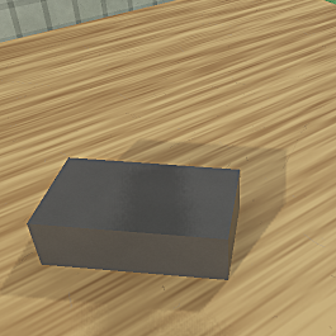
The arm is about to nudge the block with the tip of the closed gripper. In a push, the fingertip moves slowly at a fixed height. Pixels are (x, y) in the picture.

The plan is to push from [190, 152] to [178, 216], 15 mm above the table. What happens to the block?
It slides, and turns clockwise by about 30° (seen from above).
